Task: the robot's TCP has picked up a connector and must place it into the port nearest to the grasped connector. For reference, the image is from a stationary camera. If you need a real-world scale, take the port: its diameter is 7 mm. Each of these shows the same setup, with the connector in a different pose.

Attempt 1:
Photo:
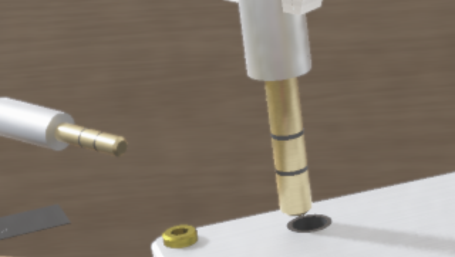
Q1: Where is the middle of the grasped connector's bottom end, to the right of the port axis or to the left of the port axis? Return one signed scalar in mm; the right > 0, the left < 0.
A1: -2.2
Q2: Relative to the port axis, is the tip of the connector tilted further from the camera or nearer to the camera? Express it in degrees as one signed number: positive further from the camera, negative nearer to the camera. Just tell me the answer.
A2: 0
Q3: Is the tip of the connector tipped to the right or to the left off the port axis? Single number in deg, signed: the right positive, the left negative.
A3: 0
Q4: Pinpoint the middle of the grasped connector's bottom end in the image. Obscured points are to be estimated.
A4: x=296, y=212
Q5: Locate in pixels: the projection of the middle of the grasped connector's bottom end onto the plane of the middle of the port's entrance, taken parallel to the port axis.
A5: x=298, y=224
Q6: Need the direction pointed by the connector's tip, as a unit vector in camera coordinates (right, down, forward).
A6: [0.09, 0.96, 0.27]

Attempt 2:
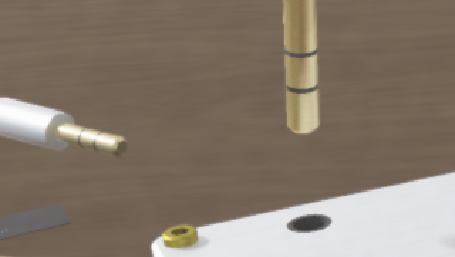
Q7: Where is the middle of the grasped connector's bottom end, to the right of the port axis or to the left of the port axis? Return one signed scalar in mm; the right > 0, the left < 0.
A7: 1.0
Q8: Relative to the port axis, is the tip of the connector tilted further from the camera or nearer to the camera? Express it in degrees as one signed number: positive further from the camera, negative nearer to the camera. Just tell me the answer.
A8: 5
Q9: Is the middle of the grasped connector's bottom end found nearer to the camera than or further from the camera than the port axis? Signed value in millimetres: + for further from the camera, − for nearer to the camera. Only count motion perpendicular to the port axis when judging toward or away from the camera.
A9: 0.8
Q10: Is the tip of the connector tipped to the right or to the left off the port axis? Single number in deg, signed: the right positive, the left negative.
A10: -4
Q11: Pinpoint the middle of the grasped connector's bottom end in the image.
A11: x=303, y=128
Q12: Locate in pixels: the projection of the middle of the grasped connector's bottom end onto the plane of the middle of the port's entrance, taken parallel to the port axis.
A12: x=314, y=221
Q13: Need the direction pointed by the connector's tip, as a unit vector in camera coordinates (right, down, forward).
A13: [0.00, 0.94, 0.35]

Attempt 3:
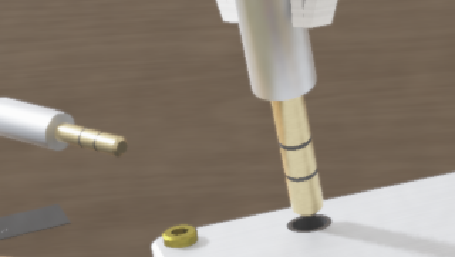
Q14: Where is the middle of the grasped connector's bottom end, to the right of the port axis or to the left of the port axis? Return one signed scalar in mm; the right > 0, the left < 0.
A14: 0.2
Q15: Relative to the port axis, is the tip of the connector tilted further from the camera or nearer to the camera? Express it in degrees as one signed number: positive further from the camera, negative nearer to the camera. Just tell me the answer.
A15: 12
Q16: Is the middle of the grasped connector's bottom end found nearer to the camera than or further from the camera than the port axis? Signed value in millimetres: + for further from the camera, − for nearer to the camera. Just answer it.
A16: 0.2
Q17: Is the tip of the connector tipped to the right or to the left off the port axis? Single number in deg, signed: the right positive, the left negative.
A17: 4
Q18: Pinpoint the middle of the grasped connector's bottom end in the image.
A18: x=308, y=209
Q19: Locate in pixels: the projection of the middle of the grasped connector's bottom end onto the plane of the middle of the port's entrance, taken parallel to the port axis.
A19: x=310, y=223
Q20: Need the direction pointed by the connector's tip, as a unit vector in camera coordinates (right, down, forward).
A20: [0.11, 0.87, 0.48]

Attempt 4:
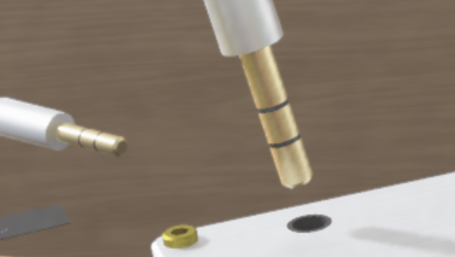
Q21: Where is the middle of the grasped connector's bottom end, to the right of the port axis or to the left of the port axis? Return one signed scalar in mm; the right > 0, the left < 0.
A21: -1.2
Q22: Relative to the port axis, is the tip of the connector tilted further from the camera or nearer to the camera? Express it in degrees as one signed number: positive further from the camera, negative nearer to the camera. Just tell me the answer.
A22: -3
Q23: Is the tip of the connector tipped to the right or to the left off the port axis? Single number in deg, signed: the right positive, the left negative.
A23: 11
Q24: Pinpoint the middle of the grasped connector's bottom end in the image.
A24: x=298, y=182
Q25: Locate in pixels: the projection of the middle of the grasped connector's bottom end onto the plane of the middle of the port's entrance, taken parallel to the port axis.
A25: x=303, y=224
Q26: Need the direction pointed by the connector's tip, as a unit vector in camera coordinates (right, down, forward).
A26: [0.28, 0.93, 0.24]

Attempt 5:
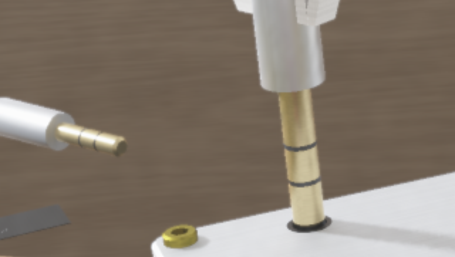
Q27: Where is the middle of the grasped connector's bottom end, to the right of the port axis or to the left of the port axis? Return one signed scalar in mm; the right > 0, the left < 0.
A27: 0.0
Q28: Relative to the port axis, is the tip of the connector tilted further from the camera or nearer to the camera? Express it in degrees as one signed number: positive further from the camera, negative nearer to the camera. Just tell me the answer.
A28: 0
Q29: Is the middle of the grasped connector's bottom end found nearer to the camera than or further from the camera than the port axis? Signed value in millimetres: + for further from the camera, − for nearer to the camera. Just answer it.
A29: 0.0
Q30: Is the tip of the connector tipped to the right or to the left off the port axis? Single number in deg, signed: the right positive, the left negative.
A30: 0
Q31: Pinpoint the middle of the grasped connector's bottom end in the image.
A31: x=309, y=222
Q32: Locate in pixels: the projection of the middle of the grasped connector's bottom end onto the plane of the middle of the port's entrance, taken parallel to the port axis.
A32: x=309, y=223
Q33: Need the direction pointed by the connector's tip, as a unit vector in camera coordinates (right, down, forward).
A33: [0.08, 0.96, 0.28]

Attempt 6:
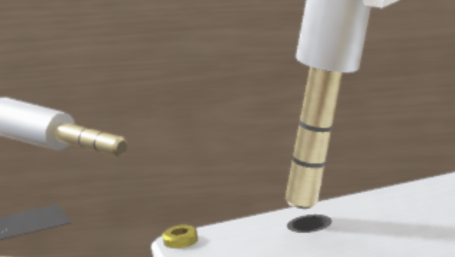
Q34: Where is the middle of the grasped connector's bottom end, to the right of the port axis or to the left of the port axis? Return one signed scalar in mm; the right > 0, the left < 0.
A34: -1.4
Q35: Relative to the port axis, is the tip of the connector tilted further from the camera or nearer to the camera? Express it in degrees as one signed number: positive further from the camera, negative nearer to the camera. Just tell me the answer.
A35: -2
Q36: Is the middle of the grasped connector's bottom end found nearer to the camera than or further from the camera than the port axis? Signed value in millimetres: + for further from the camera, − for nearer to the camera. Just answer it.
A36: 1.9
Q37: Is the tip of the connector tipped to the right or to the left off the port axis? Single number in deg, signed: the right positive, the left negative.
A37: -16
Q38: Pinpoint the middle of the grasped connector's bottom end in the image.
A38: x=300, y=205
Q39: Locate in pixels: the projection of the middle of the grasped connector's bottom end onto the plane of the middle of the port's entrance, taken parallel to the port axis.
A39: x=302, y=220
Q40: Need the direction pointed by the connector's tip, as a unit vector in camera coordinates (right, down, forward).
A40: [-0.20, 0.96, 0.20]

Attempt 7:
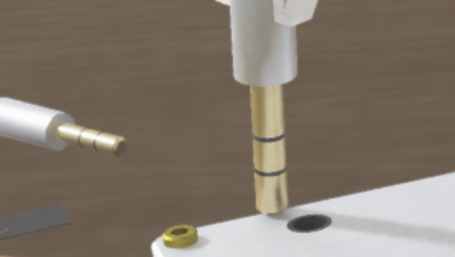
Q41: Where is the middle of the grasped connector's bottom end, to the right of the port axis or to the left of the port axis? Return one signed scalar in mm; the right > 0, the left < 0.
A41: -7.0
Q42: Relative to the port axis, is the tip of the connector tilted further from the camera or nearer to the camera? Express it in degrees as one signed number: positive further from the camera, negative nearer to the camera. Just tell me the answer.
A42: 5
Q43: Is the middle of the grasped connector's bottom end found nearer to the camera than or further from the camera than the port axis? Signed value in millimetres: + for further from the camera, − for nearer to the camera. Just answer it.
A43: 8.5
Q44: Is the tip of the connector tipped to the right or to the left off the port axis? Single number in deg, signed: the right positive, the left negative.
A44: -4
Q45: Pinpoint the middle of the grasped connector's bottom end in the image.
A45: x=272, y=209
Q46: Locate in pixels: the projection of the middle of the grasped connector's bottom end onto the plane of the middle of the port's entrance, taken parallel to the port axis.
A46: x=272, y=211
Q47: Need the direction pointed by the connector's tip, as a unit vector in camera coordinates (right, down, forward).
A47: [0.01, 0.94, 0.34]
